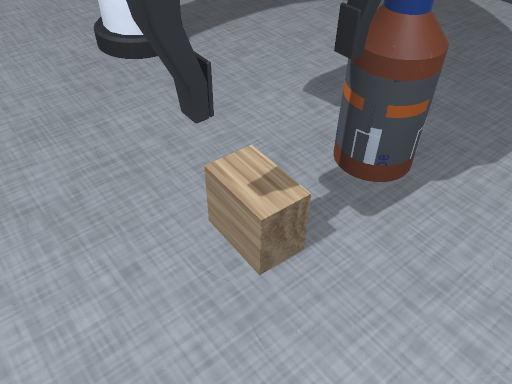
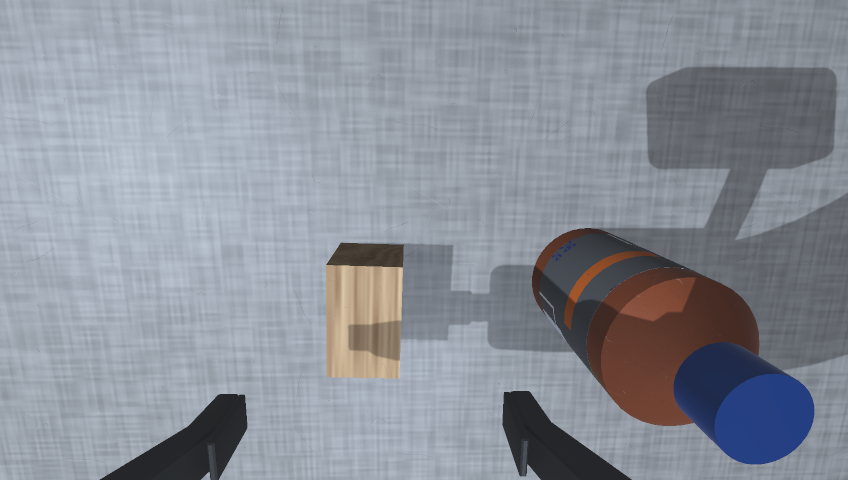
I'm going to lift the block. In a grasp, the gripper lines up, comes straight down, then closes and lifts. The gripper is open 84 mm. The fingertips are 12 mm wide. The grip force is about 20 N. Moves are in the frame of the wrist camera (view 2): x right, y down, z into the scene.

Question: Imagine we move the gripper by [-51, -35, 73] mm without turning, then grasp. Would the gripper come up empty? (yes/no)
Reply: yes

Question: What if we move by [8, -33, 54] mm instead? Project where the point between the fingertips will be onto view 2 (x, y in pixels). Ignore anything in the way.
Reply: [406, 290]

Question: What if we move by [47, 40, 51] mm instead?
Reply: [494, 457]
